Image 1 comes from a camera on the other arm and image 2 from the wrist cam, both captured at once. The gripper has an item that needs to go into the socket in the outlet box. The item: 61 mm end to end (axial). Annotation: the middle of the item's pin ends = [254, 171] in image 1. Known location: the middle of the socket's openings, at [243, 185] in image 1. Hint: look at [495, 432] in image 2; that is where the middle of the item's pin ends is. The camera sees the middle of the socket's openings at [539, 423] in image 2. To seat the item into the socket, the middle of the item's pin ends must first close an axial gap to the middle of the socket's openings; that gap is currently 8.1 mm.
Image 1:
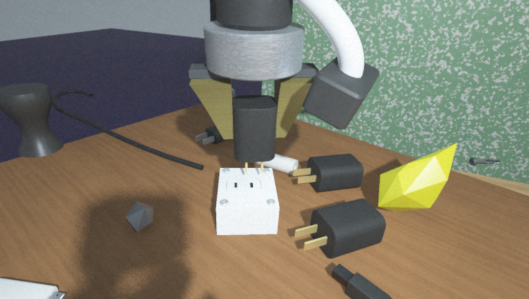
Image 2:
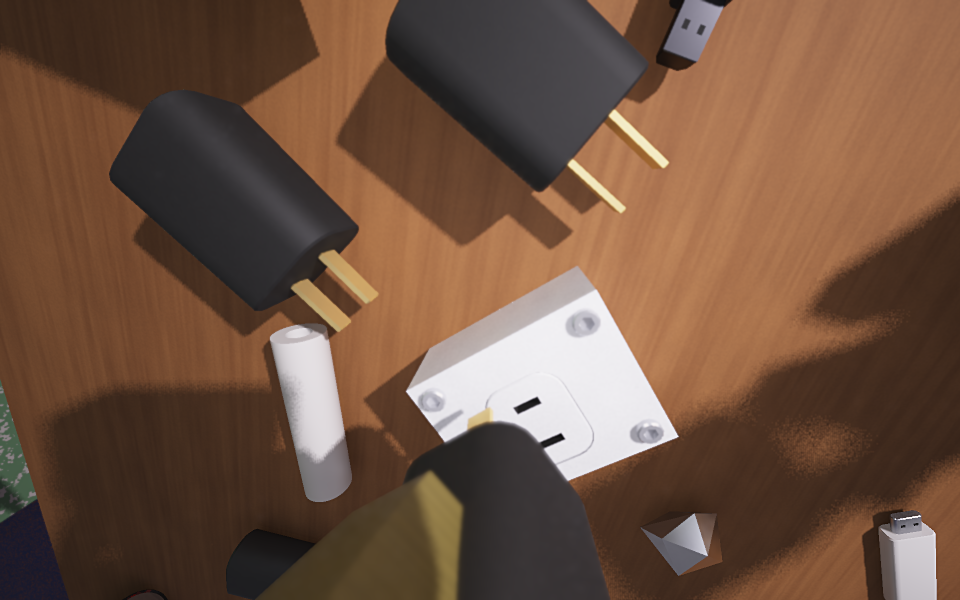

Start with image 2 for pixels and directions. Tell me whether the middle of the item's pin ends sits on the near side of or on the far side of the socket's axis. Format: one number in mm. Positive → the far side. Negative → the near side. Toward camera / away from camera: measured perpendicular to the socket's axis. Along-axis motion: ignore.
-3
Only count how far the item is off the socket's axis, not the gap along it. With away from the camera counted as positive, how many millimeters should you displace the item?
3 mm
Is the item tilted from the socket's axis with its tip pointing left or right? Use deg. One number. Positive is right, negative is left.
-4
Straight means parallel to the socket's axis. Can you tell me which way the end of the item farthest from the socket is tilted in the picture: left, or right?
Right
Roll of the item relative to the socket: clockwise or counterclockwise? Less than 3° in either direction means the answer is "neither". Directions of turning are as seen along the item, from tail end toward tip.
neither
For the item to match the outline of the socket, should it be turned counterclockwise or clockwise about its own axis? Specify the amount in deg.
2° clockwise
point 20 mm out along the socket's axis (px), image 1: [244, 163]
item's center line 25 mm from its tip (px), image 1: [254, 145]
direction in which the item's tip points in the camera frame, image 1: [-0.02, 0.85, 0.52]
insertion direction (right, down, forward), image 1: [-0.05, 0.88, 0.47]
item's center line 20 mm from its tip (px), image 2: [495, 506]
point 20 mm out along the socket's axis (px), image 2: [545, 486]
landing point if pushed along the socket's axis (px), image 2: [497, 411]
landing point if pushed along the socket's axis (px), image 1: [253, 179]
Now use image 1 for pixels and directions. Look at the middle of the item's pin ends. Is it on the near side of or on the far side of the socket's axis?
far side
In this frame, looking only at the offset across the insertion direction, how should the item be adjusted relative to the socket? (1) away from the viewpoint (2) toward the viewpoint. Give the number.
2
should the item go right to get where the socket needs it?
no
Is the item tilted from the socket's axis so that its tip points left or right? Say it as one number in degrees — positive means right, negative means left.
2
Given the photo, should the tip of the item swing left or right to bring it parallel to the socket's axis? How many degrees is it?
2° left
